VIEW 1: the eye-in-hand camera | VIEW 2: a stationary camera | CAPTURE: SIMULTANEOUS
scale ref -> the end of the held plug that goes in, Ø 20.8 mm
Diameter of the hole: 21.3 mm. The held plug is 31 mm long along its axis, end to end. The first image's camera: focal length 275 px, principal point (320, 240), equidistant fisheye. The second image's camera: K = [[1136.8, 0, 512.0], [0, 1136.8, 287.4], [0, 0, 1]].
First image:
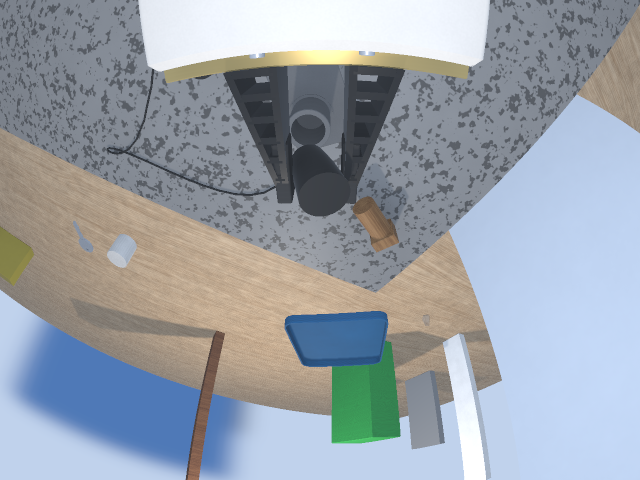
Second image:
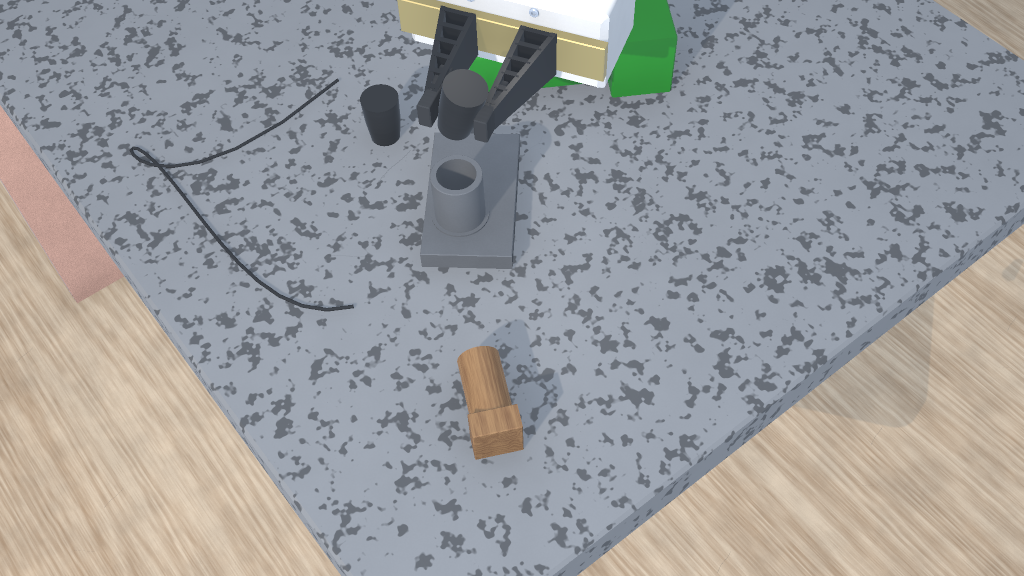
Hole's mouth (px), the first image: (308, 130)
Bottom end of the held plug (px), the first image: (308, 159)
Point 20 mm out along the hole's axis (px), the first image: (306, 143)
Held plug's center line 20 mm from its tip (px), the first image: (318, 181)
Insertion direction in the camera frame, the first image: [0.02, -0.69, 0.72]
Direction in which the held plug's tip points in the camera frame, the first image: [-0.25, -0.69, 0.68]
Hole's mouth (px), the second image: (456, 174)
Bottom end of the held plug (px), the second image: (454, 125)
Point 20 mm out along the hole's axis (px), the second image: (453, 149)
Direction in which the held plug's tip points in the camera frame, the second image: [-0.21, 0.44, 0.87]
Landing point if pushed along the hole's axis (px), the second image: (459, 176)
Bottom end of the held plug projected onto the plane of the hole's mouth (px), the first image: (312, 131)
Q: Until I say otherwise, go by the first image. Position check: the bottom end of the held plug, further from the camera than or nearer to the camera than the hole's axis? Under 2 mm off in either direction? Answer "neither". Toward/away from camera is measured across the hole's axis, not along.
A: neither
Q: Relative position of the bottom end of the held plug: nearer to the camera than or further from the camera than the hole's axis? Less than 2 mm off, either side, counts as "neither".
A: neither
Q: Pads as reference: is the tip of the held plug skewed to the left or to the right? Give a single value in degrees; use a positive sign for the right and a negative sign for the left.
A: -15
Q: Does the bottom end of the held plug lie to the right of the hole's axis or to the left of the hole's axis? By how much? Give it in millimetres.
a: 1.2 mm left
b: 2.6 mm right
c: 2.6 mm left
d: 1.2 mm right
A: b
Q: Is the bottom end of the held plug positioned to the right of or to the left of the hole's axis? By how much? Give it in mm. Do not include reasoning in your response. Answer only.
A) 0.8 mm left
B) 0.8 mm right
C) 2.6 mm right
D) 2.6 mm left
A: C
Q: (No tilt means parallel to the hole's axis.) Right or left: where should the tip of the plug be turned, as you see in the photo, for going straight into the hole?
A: right
